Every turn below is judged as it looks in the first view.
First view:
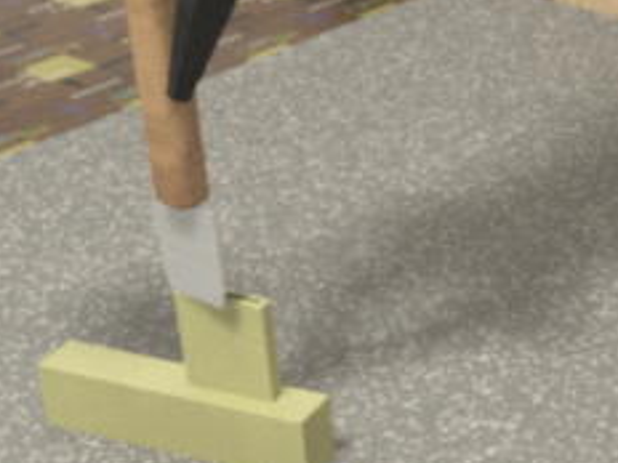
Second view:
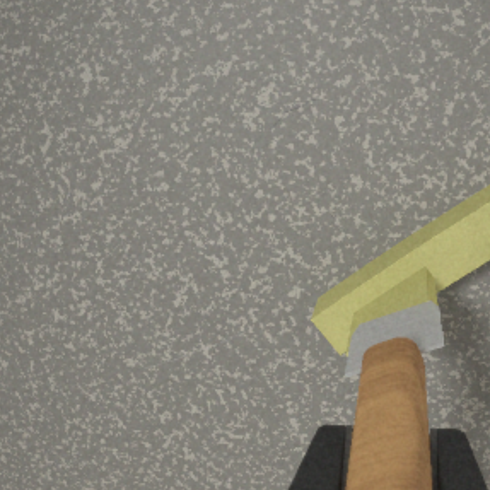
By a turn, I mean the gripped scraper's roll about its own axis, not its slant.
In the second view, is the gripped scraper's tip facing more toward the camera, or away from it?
Away
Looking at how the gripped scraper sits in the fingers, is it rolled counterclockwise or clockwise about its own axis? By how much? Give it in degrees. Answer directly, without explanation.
Counterclockwise, 22.0 degrees
